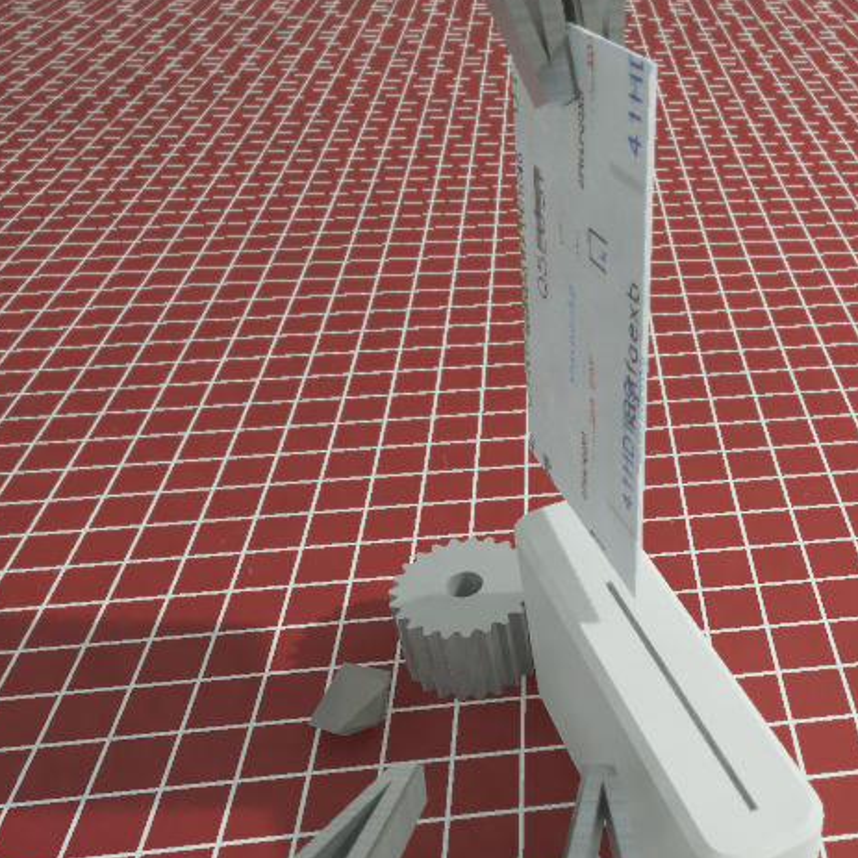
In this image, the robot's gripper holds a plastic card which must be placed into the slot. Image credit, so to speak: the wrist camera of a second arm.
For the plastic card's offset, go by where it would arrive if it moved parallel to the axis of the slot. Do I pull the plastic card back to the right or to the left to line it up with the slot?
right
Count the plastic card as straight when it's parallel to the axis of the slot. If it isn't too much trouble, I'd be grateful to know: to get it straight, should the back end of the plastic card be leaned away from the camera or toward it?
Toward
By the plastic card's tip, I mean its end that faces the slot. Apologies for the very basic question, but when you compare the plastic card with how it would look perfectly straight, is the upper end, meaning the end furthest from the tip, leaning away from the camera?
Yes
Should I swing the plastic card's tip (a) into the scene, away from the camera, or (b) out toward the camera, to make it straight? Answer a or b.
a
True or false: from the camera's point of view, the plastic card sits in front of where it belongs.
False
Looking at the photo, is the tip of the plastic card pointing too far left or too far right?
It's pointing too far left.
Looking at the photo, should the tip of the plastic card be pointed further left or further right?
It should be pointed further right.
